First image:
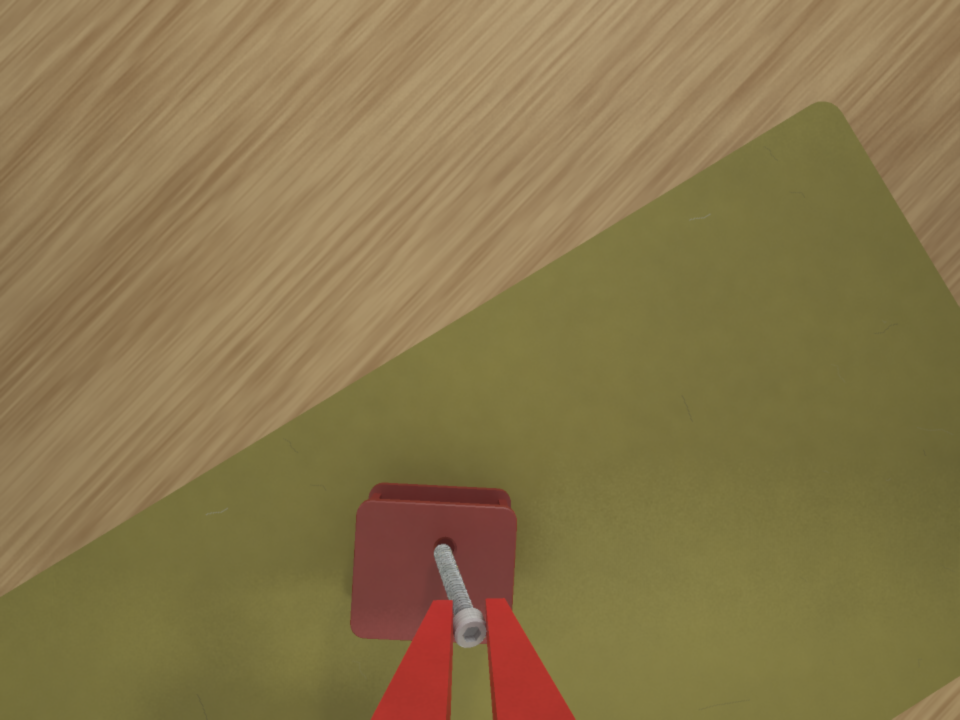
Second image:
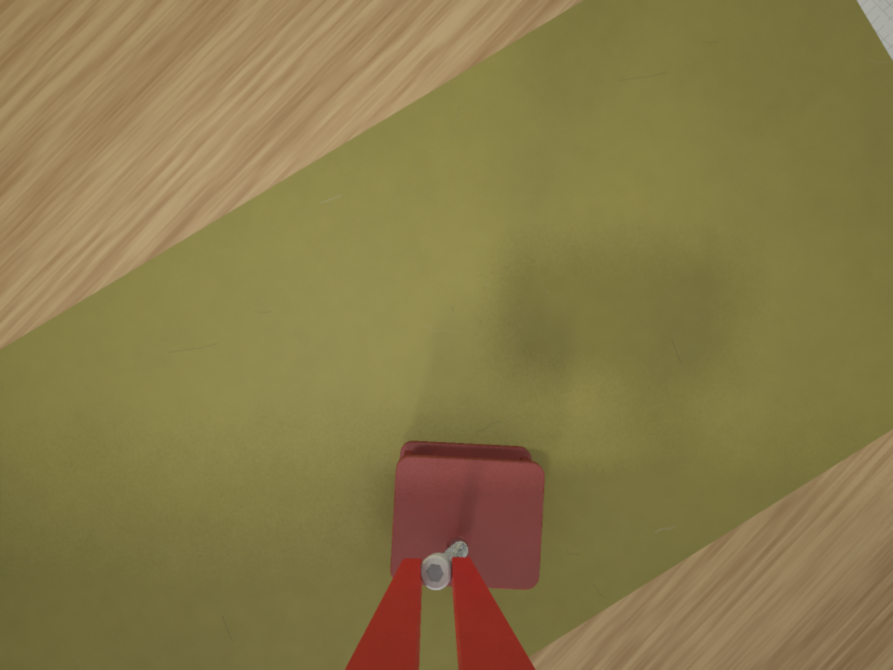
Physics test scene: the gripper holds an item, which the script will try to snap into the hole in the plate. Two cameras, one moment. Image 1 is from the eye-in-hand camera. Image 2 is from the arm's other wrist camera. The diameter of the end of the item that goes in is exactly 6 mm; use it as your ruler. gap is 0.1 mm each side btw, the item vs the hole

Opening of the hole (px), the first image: [445, 548]
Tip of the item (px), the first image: [442, 551]
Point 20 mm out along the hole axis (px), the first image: [442, 572]
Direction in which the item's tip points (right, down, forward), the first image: [-0.27, -0.24, 0.93]
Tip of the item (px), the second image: [460, 549]
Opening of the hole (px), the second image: [457, 546]
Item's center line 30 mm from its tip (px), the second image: [441, 566]
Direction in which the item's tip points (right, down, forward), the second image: [0.23, 0.24, 0.94]
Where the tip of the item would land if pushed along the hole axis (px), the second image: [459, 546]
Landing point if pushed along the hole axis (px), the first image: [442, 548]

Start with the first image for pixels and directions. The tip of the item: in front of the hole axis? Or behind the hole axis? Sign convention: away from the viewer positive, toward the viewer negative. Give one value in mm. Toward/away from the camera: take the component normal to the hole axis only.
+0.1

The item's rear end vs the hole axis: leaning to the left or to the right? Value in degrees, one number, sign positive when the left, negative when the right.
-16

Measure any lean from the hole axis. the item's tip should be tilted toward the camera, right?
no
